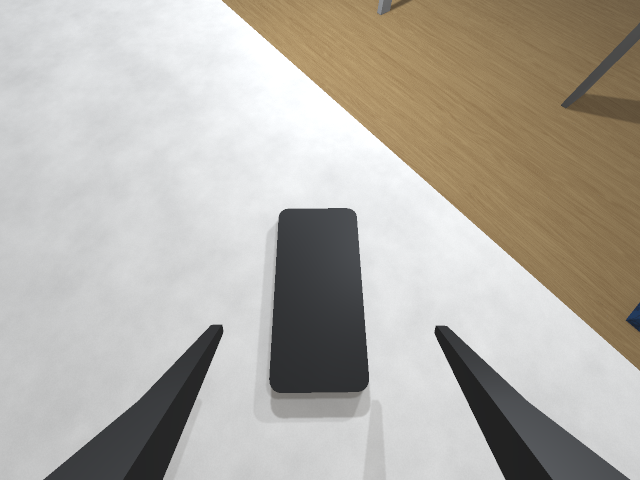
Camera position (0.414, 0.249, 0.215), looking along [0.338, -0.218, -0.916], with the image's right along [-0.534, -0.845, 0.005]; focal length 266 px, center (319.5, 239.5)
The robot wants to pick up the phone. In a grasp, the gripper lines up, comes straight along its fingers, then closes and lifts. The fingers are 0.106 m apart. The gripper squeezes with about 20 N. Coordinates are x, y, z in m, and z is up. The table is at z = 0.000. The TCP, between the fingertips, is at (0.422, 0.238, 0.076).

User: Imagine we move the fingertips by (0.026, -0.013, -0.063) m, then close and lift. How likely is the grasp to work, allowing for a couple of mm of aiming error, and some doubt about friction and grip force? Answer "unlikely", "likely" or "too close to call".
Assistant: unlikely

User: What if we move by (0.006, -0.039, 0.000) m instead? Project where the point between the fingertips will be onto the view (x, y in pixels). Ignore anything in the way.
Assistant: (384, 278)

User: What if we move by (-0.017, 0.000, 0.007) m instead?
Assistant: (350, 360)

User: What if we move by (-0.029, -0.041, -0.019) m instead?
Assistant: (417, 336)

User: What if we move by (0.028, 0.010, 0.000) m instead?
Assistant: (283, 291)

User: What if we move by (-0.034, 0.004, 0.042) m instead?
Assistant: (382, 422)

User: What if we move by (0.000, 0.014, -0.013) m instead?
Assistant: (305, 345)

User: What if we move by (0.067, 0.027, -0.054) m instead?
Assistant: (248, 276)

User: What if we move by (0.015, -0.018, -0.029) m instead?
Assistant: (338, 295)
